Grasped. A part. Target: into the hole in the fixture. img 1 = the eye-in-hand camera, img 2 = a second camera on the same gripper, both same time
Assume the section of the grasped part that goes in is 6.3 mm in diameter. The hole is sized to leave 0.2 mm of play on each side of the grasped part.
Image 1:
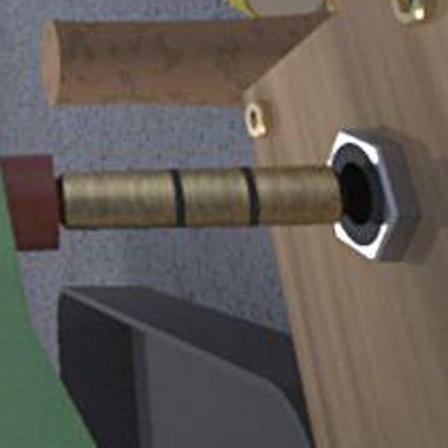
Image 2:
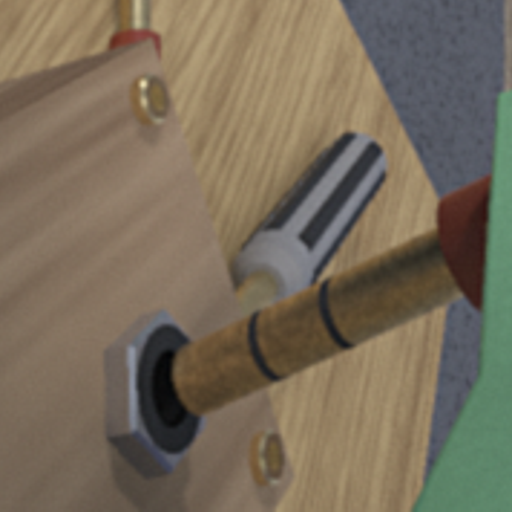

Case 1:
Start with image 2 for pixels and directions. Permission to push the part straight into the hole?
No. Swing the part's rear end 10° down in the image and 3° away from the camera, pivoting on its tip. Then push it straight in.
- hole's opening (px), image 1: (355, 193)
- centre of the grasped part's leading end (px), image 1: (339, 194)
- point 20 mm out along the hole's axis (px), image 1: (169, 193)
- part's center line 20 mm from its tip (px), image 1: (147, 198)
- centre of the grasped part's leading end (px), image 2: (186, 383)
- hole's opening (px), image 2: (171, 388)
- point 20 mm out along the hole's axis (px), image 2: (368, 341)
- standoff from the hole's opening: 1.7 mm
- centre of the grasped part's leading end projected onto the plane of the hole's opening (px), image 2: (170, 387)
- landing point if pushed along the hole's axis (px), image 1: (355, 194)
